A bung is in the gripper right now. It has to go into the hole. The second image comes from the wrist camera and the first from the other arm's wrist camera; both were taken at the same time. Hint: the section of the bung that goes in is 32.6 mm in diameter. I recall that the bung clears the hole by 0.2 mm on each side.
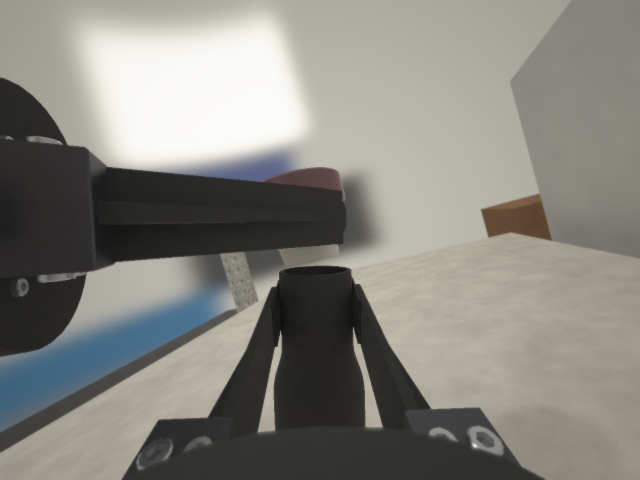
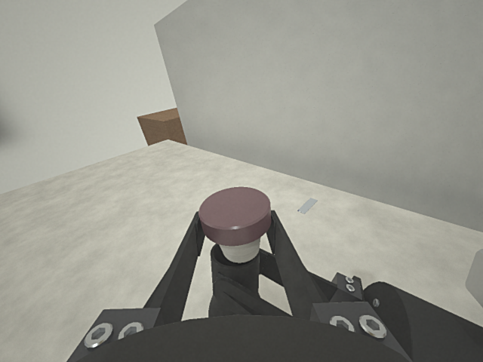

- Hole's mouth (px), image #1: (315, 269)
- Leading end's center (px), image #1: (312, 260)
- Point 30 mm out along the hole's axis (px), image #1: (313, 211)
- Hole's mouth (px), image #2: (235, 250)
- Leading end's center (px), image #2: (241, 247)
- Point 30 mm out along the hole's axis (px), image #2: (234, 215)
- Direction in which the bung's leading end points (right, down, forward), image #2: [0.12, 0.87, 0.47]
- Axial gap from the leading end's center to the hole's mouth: 5.6 mm
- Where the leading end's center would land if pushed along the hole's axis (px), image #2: (241, 253)
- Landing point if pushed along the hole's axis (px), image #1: (312, 271)
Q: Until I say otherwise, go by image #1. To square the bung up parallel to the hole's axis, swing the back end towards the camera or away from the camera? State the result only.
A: Towards
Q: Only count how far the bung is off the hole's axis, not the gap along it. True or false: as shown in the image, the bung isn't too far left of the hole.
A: False
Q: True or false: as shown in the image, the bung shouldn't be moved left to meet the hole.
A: True
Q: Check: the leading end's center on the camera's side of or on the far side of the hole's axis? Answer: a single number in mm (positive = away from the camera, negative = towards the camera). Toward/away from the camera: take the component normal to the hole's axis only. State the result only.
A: -5.7
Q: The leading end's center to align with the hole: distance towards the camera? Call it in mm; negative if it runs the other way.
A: -5.7
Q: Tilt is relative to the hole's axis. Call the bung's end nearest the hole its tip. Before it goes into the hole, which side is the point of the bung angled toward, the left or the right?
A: It's angled toward the right.
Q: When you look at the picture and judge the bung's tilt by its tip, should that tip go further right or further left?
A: The tip should go further left.
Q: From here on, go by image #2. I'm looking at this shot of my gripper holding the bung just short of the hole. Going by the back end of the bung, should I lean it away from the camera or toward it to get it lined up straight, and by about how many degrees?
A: Away from the camera, 10°
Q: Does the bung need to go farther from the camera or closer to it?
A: Farther from the camera, by 3.6 mm.
